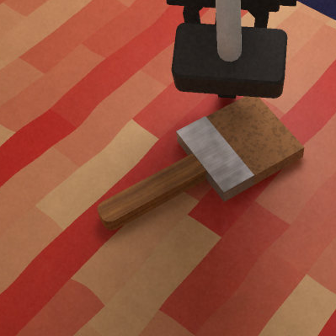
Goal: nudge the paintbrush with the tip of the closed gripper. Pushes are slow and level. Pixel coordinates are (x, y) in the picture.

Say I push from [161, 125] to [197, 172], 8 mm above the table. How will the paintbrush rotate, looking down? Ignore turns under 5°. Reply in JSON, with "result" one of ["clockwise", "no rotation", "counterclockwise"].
{"result": "counterclockwise"}
